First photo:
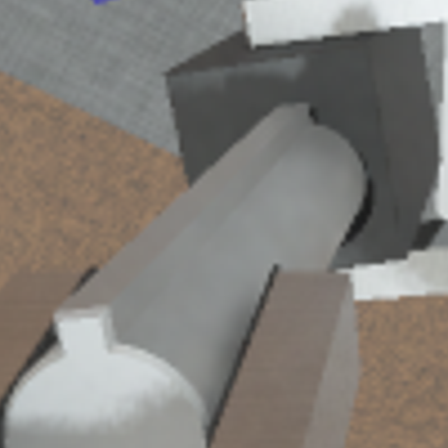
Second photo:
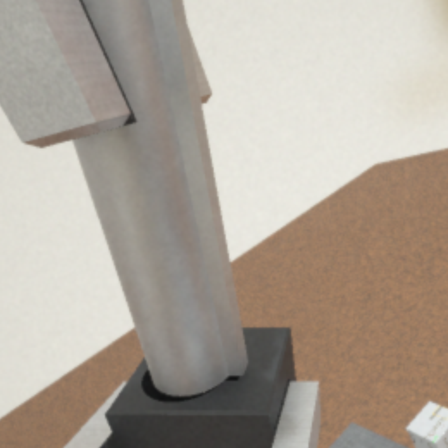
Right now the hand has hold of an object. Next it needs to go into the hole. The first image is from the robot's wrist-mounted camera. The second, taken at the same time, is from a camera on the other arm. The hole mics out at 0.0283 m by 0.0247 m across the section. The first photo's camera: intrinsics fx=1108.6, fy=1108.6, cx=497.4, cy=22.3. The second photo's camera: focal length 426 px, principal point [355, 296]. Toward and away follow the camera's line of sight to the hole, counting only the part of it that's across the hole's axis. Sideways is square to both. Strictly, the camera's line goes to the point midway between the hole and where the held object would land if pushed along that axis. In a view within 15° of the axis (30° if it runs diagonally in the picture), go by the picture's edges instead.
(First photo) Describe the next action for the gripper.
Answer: Shift the object 2.5 mm toward the bottom of the picture. Then guide it straight in.
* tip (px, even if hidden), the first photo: [306, 180]
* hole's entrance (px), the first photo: [310, 191]
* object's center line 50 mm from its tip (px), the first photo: [233, 278]
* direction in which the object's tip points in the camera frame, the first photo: [0.04, -0.15, 0.99]
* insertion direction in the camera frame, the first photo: [0.04, -0.15, 0.99]
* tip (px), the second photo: [195, 370]
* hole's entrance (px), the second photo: [187, 372]
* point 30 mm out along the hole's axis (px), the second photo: [162, 282]
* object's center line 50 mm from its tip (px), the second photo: [151, 204]
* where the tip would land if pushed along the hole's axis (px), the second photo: [195, 371]
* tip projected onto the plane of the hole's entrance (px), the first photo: [307, 179]

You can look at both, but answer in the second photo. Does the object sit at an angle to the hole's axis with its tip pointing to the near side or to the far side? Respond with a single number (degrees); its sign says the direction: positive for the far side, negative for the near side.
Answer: 0
